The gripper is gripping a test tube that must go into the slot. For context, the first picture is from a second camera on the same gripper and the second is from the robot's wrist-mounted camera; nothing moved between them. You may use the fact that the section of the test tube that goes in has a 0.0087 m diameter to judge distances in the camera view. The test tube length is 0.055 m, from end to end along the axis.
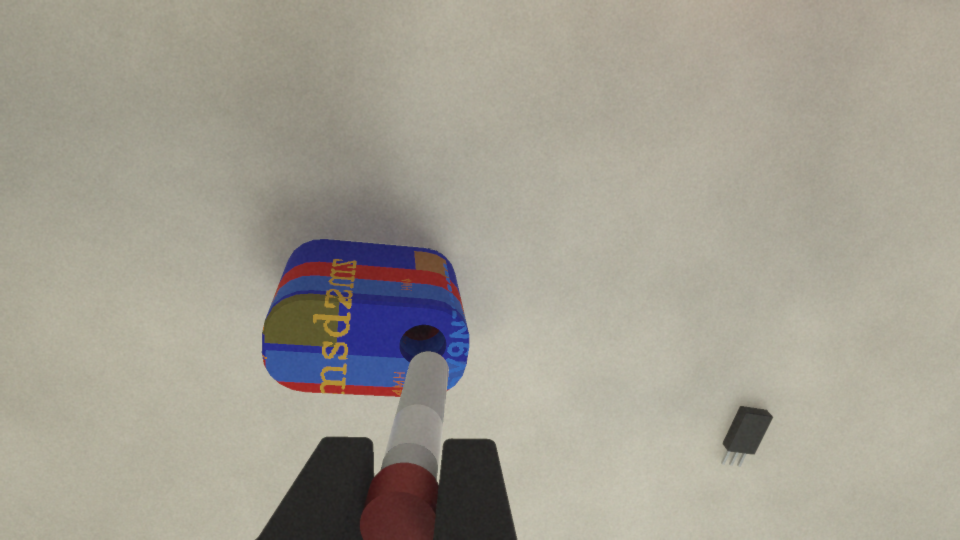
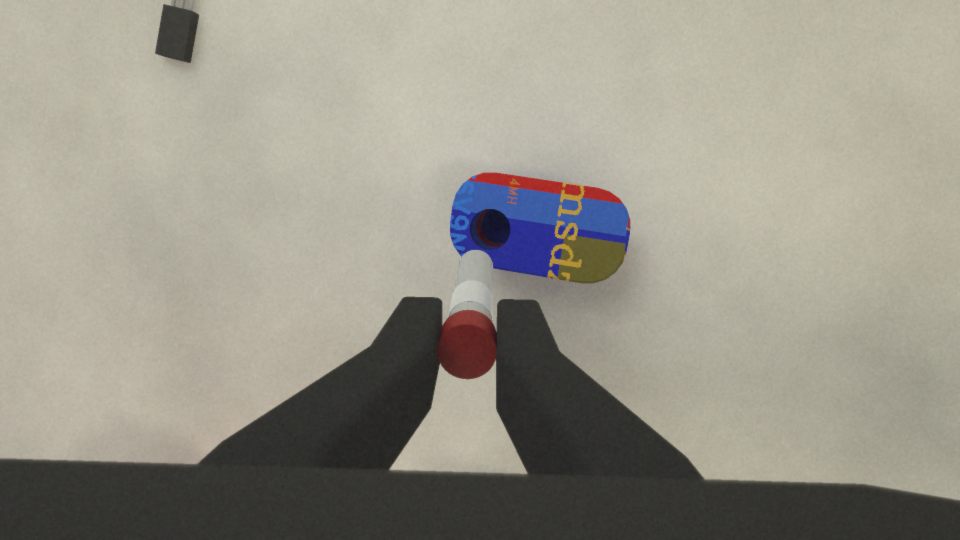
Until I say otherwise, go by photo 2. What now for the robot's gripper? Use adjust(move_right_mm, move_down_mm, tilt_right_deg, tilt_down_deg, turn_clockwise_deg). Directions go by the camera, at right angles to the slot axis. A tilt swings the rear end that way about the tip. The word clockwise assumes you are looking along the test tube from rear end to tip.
adjust(0.5, -7.9, -7, -10, 0)
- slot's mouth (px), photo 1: [422, 345]
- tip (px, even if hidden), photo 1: [428, 368]
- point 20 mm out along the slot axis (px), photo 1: [426, 389]
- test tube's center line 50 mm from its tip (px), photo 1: [402, 505]
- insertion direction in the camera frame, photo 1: [-0.13, -0.40, 0.91]
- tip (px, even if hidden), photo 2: [475, 265]
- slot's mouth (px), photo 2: [489, 229]
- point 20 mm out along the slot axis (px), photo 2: [480, 233]
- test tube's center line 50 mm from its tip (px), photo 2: [467, 341]
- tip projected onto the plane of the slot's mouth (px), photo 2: [488, 256]
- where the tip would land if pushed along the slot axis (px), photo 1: [423, 317]
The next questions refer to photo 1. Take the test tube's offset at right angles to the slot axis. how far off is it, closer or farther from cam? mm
closer, 7.9 mm
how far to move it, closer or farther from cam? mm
farther, 7.9 mm
